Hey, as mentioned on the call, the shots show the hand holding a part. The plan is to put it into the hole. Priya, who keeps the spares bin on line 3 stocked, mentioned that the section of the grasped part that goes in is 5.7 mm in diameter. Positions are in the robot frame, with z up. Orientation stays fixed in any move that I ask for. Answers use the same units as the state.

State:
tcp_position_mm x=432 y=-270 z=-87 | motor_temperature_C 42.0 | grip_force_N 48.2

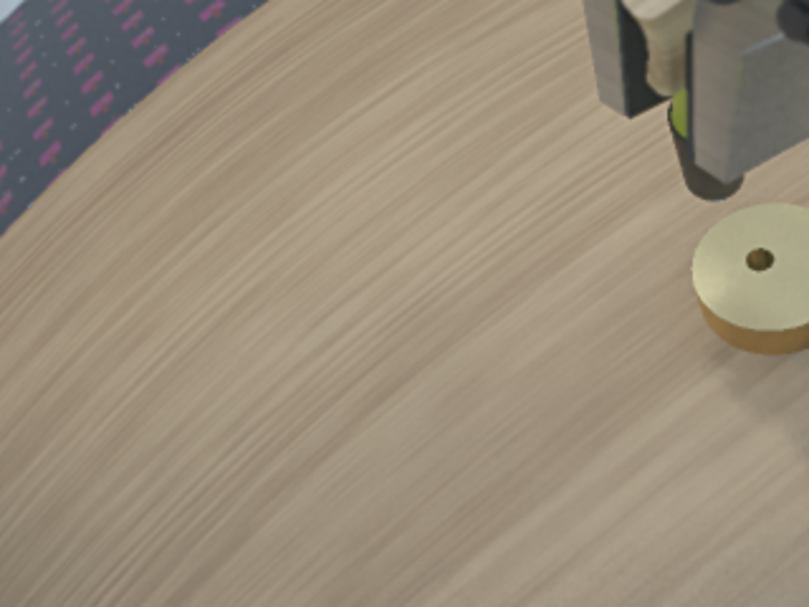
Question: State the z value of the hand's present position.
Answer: -87 mm
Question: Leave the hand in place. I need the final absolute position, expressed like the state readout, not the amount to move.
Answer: x=432 y=-270 z=-87
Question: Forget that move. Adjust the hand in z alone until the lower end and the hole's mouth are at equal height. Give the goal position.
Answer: x=432 y=-270 z=-111
